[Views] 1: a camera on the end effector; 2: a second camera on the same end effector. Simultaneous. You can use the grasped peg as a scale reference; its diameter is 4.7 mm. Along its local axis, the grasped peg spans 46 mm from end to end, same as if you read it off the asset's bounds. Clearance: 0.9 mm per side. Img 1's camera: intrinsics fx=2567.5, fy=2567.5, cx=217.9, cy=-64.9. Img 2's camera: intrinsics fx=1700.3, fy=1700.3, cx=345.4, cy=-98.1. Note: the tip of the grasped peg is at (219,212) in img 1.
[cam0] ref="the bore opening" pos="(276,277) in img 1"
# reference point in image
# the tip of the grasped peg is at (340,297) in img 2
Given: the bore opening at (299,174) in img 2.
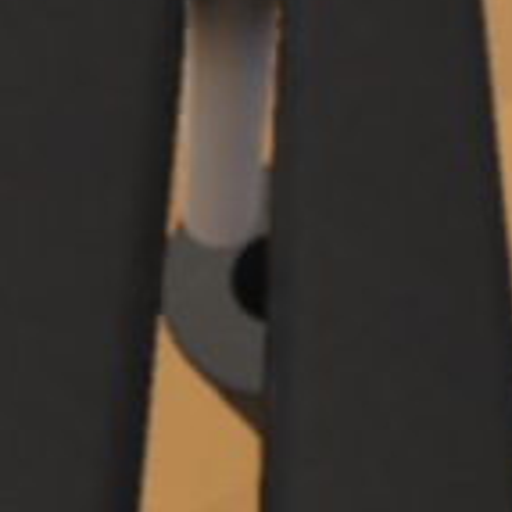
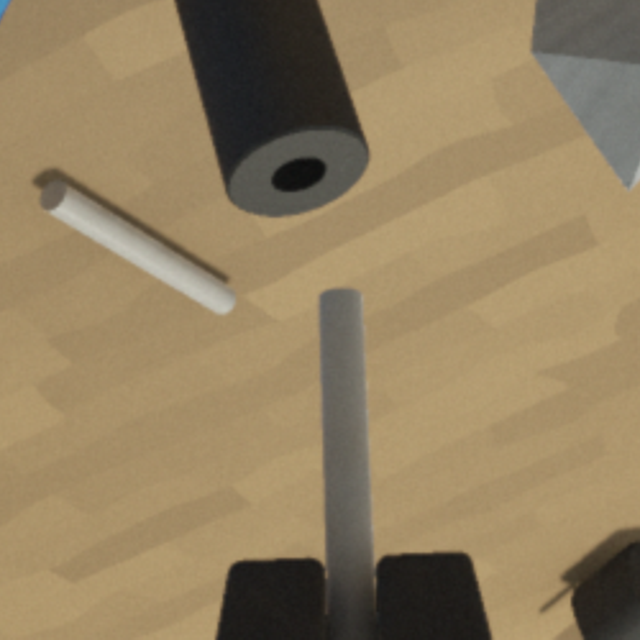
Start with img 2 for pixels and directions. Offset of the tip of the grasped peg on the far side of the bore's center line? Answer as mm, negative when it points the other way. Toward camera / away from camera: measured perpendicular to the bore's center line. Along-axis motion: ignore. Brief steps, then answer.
Img 2: tip at (340,297), bore at (299,174)
Img 1: tip at (219,212), bore at (276,277)
Let g be the gap along the axis, d the offset away from img 2's camera, and s the offset to the right in img 2
s ≈ 0.4 mm
In img 2 it looks 13.5 mm out along the axis: 0.84 g + 0.55 d = 13.5
In img 1 it looks 5.4 mm out along the axis: 0.33 g + 0.81 d + 0.48 s = 5.4
Solving: g = 16.2 mm, d = -0.2 mm
Final answer: -0.2
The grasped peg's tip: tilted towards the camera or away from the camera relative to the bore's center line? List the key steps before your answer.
If it were straight, the grasped peg would be seen about 61° from end-on
It's seen about 65° from end-on
Its rear end leans 65 - 61 = 4° away from the camera, so its tip points towards the camera
Final answer: towards
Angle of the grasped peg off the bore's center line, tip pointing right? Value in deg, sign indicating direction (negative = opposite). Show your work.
Tip at (340,297)
30 mm back along its center line: (351,592)
If it were straight, that would be at (424,570)
The difference has a component of 77.1 px left
At about 10.68 px/mm, that's 77.1 / 10.68 = 7.2 mm
Its rear end leans asin(7.2 / 30) = 14° that way, so its tip points right
Final answer: 14
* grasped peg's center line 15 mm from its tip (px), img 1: (226,118)
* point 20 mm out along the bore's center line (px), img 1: (213,190)
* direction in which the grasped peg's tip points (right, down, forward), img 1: [-0.02, 0.46, 0.89]
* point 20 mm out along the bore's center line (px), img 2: (346,329)
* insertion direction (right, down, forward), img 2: [-0.27, -0.70, 0.66]
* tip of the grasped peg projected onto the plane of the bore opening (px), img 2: (302,172)
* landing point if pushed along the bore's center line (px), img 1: (270,280)
